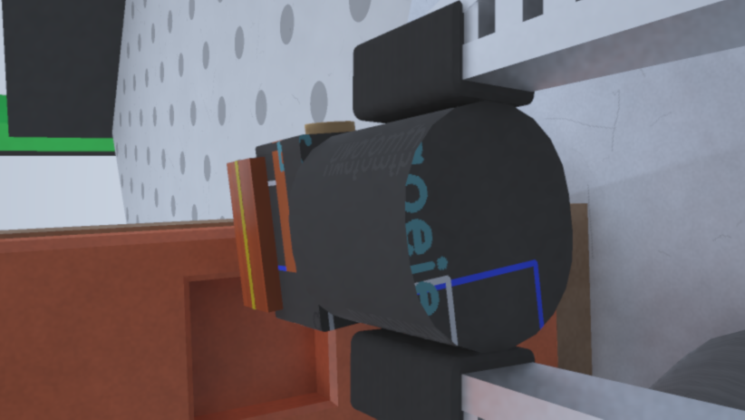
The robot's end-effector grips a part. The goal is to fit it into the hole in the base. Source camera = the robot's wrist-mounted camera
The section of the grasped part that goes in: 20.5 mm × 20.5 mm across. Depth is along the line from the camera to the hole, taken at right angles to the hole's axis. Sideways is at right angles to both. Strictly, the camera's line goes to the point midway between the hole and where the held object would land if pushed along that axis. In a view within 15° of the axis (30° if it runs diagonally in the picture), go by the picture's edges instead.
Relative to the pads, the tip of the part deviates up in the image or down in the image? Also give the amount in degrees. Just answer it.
0 degrees

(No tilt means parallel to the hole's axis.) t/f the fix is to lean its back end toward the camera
true

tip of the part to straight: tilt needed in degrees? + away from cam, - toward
+3°

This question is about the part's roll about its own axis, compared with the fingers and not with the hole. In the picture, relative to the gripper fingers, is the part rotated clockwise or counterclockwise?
It's rotated counterclockwise.

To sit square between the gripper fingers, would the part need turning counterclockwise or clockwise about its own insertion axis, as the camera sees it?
Clockwise

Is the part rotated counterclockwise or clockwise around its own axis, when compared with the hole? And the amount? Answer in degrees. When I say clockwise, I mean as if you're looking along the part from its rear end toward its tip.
5 degrees counterclockwise

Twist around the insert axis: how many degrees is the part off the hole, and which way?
5°, counterclockwise

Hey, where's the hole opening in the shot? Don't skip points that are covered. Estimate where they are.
(265, 345)

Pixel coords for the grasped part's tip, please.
(297, 224)

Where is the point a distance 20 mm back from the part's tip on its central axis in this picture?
(365, 225)

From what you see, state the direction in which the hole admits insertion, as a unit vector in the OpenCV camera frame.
[-0.52, 0.00, 0.86]

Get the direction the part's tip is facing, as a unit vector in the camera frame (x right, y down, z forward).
[-0.57, 0.03, 0.82]

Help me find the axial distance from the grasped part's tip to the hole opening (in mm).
8

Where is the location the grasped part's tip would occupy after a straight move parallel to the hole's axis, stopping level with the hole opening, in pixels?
(278, 223)

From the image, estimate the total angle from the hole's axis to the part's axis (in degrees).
4
